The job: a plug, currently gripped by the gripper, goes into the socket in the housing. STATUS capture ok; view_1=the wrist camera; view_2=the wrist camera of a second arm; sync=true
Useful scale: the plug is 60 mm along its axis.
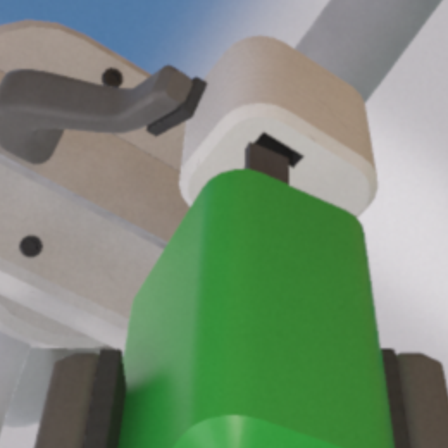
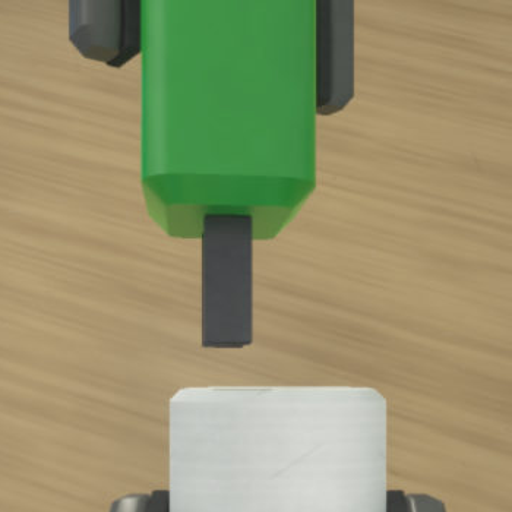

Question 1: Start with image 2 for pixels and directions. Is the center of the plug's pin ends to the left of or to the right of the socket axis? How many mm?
2.6 mm left

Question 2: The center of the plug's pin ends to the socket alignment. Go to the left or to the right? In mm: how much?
2.6 mm right

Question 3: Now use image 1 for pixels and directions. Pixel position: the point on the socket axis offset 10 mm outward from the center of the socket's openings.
x=253, y=218

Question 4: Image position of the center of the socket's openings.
x=253, y=178

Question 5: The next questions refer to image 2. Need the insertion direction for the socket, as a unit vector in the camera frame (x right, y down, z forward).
[0.00, 1.00, 0.00]

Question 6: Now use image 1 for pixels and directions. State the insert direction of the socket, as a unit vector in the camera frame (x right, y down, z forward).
[0.00, -0.63, 0.78]

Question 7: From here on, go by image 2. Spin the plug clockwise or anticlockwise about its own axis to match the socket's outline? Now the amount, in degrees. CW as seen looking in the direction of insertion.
8° clockwise

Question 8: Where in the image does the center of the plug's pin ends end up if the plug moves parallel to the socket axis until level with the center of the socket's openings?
x=225, y=388

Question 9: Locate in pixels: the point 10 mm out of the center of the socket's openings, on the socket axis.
x=244, y=315

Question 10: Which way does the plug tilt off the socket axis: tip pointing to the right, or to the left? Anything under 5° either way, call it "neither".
neither

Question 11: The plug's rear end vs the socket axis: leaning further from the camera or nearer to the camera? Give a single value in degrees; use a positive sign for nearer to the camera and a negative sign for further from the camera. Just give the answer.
0

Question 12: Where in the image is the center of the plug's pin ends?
x=225, y=346

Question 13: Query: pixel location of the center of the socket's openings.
x=244, y=388

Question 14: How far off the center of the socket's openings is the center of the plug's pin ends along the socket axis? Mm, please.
5.8 mm

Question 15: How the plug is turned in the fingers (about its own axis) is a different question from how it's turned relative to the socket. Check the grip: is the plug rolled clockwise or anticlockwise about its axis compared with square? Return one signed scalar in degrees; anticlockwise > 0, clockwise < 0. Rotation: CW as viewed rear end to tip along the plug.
-28

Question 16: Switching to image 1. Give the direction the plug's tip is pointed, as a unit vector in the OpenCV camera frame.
[0.00, -0.63, 0.78]

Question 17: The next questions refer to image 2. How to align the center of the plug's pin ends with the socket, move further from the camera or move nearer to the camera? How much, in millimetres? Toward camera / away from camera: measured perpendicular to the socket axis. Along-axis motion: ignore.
2.1 mm nearer

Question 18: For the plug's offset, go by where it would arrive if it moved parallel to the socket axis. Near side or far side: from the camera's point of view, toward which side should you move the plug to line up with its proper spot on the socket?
Near side

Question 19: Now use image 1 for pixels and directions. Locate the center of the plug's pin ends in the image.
x=246, y=184

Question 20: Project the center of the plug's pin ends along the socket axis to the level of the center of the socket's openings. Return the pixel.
x=246, y=161
